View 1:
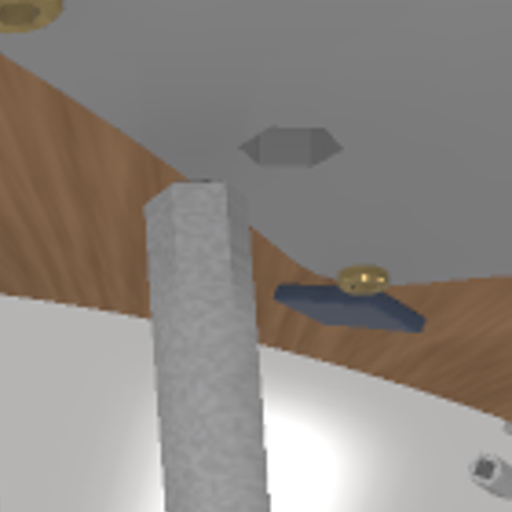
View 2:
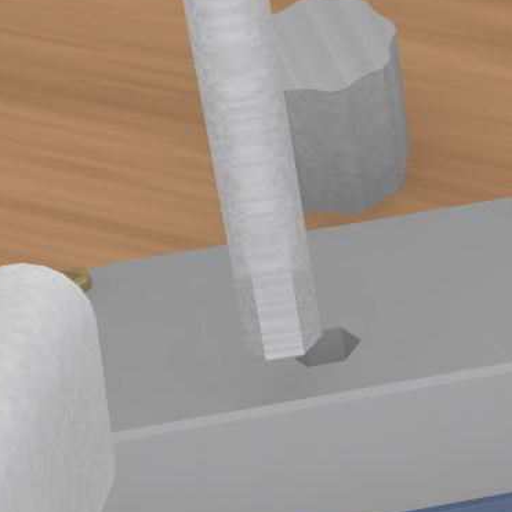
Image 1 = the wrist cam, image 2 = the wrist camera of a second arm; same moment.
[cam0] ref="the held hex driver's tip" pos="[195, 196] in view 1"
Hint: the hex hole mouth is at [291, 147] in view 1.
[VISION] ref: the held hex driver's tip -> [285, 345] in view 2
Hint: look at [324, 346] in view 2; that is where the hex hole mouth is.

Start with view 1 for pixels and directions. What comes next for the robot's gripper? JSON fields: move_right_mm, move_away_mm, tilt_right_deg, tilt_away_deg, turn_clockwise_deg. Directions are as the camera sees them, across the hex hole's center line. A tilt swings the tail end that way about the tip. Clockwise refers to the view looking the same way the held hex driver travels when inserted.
{"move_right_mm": 7.3, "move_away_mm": 0.6, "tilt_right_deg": -3, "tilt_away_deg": 0, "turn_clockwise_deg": -1}
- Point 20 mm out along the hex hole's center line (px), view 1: [296, 358]
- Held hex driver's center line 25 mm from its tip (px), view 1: [215, 477]
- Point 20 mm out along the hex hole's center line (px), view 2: [293, 182]
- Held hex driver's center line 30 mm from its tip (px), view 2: [238, 69]
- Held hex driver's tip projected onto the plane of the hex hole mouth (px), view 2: [293, 384]
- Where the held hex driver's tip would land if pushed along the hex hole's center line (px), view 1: [195, 147]
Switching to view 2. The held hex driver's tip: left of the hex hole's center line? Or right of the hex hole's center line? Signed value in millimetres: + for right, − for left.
-4
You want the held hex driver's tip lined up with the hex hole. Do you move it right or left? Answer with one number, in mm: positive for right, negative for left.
4
